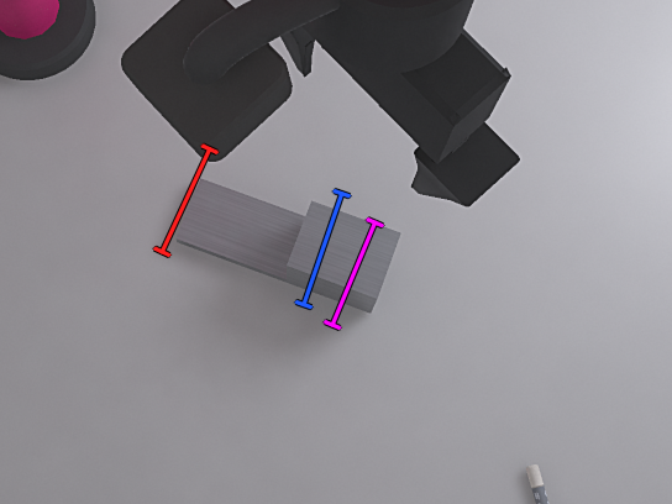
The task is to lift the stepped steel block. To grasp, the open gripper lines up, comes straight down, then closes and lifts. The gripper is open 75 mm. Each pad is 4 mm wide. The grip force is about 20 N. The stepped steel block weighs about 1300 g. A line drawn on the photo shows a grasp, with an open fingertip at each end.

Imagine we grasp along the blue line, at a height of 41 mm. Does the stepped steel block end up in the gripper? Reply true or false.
true
